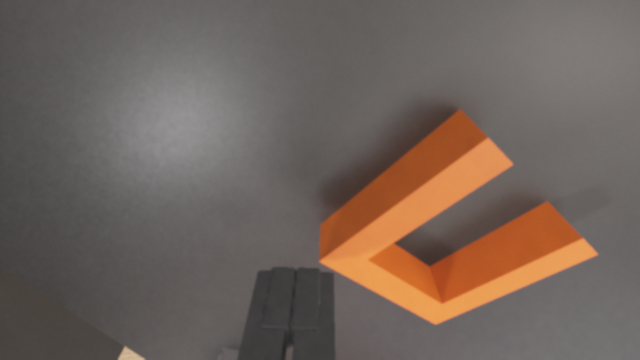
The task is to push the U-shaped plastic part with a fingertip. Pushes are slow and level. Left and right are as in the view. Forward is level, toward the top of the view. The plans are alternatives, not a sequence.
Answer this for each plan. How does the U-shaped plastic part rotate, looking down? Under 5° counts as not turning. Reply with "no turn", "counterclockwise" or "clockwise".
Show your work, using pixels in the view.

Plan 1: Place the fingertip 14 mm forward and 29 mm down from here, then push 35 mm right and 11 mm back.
Center of mass: (430, 246)
Path: (300, 206) to (373, 223)
Looking along the push, its line passes 1 mm left of the center of mass.
That leaves almost no lever to turn it.
Answer: no turn

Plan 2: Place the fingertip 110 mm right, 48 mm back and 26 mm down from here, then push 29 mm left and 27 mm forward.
Center of mass: (430, 246)
Path: (491, 292) to (455, 262)
Looking along the push, its line passes 1 mm right of the center of mass.
That leaves almost no lever to turn it.
Answer: no turn

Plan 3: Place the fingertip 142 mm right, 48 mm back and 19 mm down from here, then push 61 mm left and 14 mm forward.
Center of mass: (430, 246)
Path: (556, 304) to (453, 287)
Looking along the push, its line passes 22 mm left of the center of mass.
Pushing on the left turns it clockwise.
Answer: clockwise

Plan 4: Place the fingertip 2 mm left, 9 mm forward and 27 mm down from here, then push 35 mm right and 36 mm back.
Center of mass: (430, 246)
Path: (297, 217) to (363, 266)
Looking along the push, its line passes 37 mm right of the center of mass.
Pushing on the right turns it counterclockwise.
Answer: counterclockwise

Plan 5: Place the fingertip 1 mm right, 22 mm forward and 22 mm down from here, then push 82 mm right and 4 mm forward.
Center of mass: (430, 246)
Path: (301, 204) to (497, 200)
Looking along the push, its line passes 32 mm left of the center of mass.
Pushing on the left turns it clockwise.
Answer: clockwise

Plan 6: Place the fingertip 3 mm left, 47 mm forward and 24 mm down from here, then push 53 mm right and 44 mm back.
Center of mass: (430, 246)
Path: (289, 151) to (406, 232)
Looking along the push, its line passes 1 mm right of the center of mass.
That leaves almost no lever to turn it.
Answer: no turn

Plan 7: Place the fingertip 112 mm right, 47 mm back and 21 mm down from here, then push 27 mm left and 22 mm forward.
Center of mass: (430, 246)
Path: (500, 299) to (465, 275)
The line of the push goes through the center of mass.
That leaves almost no lever to turn it.
Answer: no turn
